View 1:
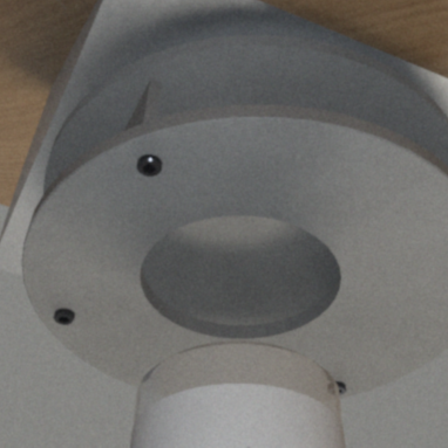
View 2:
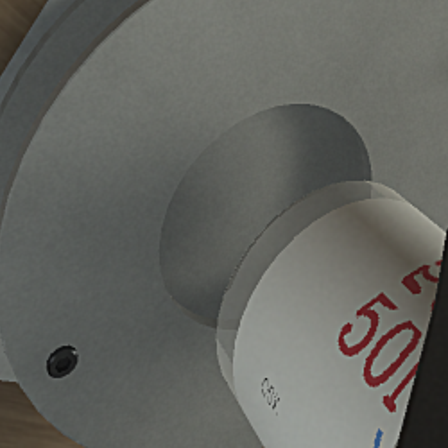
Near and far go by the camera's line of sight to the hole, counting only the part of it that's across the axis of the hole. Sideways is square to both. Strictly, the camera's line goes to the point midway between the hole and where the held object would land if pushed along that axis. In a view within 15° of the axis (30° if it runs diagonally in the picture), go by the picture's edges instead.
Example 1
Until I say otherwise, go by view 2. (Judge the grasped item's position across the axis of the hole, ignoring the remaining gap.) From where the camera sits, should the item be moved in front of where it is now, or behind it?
behind

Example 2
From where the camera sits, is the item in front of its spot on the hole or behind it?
in front

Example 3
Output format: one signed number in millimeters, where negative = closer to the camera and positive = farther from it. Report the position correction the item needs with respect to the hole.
1.7

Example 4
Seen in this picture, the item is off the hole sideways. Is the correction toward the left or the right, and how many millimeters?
Toward the right, 2.2 mm
